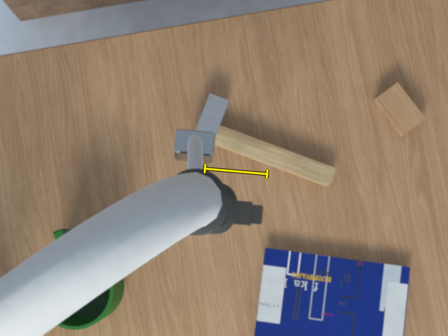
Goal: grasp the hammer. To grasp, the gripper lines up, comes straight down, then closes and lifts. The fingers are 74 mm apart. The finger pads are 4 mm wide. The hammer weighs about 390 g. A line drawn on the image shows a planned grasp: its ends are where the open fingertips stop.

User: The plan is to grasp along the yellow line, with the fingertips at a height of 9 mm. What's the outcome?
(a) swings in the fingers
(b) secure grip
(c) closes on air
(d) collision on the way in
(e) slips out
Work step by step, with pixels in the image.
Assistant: Open fingertips: (204, 168) and (267, 174)
Way in: clear.
Between the pads: nothing. They close 10 mm to the side of it.
Answer: c
